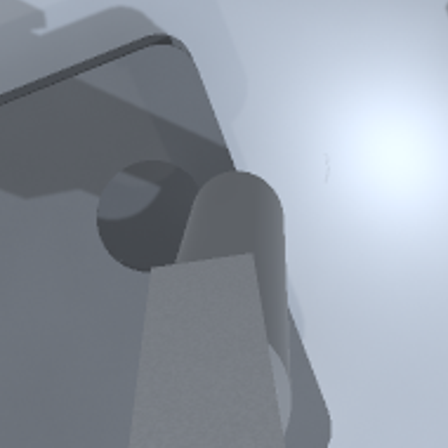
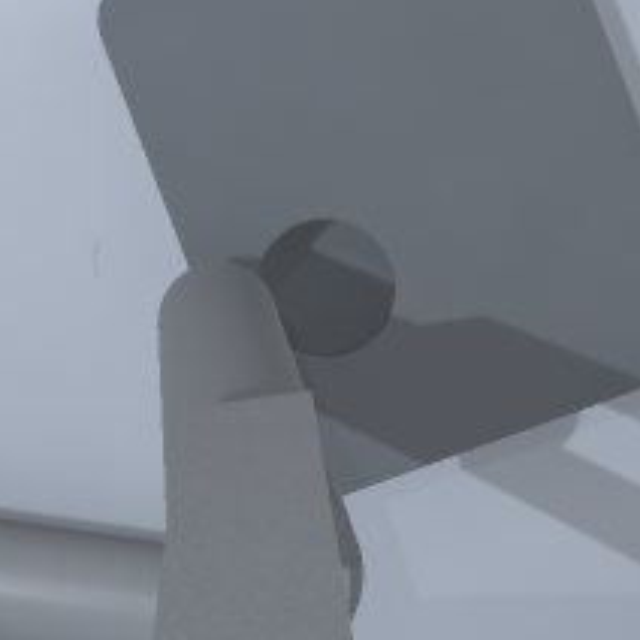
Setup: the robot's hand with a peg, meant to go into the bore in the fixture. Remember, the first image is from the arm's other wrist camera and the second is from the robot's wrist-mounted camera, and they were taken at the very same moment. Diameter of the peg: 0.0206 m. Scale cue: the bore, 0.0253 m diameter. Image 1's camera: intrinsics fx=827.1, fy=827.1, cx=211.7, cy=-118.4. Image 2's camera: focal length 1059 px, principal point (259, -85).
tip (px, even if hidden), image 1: (237, 215)
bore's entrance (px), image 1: (151, 215)
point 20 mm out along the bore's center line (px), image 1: (152, 246)
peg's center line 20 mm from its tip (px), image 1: (233, 248)
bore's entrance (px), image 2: (325, 287)
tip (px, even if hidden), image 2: (216, 316)
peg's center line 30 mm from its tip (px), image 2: (231, 393)
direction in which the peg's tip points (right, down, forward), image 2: [-0.11, 0.00, 0.99]
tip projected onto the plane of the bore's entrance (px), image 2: (220, 298)
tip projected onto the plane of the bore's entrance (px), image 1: (233, 203)
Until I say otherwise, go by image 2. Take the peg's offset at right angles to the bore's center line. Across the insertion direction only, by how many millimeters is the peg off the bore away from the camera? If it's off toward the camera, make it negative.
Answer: +3.9 mm
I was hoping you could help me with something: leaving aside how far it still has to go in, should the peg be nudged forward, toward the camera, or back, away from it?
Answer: forward
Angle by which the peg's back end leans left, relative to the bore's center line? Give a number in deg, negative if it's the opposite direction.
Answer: -9
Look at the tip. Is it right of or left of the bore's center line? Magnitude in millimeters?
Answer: left, 19.0 mm
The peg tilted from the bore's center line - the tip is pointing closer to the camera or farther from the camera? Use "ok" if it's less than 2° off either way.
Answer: ok
